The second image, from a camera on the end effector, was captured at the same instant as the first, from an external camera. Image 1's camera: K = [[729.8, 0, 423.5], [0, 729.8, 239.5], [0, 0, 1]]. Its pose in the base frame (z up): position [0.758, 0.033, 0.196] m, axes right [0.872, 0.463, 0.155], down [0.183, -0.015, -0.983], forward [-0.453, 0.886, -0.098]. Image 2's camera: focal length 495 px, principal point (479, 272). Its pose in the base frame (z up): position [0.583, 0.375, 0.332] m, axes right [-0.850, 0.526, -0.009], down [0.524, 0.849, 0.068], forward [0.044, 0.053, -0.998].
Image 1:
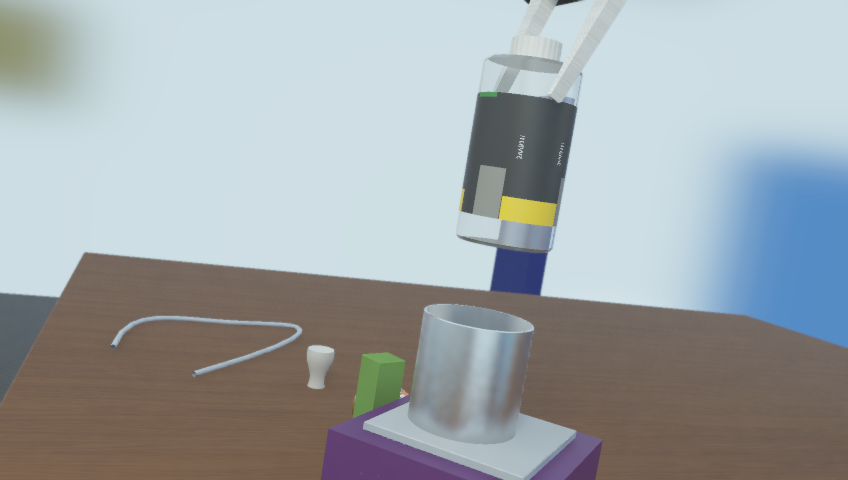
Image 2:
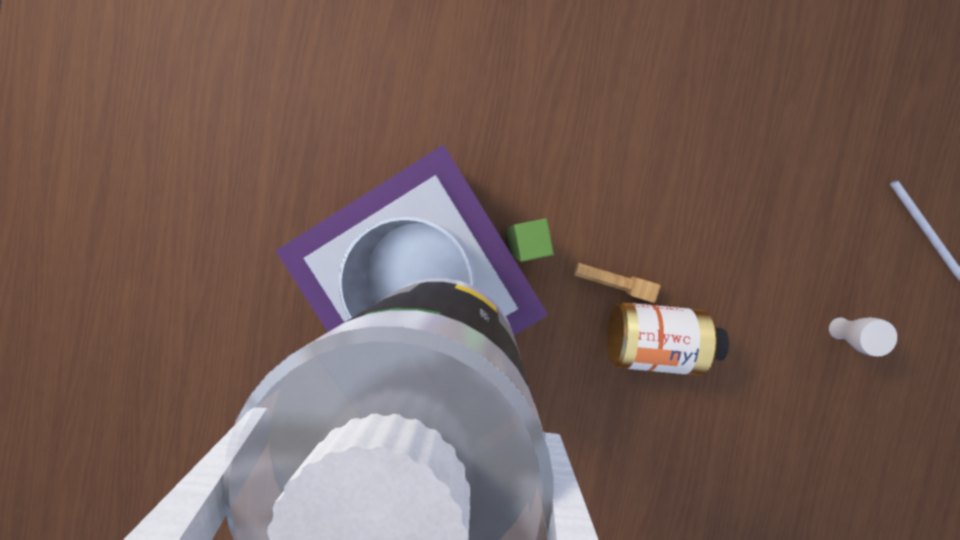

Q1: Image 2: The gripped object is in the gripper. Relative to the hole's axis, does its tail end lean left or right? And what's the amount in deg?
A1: 0 degrees
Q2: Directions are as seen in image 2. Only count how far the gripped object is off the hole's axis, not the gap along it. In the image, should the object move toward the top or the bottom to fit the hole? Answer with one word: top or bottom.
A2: top
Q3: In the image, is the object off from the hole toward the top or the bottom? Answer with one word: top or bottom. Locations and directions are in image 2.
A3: bottom
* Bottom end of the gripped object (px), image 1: (502, 244)
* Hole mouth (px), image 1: (479, 317)
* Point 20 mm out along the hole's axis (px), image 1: (485, 278)
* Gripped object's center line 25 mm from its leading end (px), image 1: (510, 198)
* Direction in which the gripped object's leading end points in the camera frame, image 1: [-0.16, 0.98, 0.10]
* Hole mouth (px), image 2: (405, 284)
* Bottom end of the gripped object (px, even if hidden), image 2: (439, 353)
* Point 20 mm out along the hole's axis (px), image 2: (397, 289)
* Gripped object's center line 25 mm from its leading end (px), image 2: (432, 372)
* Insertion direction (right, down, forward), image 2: [0.01, -0.07, 1.00]
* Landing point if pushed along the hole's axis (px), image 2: (447, 333)
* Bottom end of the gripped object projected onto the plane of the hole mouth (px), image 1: (491, 310)
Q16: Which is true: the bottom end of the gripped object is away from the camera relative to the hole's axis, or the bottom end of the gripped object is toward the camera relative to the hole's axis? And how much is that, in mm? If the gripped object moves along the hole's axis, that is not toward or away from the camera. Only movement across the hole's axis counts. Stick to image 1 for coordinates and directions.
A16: 27 mm away
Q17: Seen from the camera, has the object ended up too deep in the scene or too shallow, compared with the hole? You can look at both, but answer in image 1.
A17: Too deep
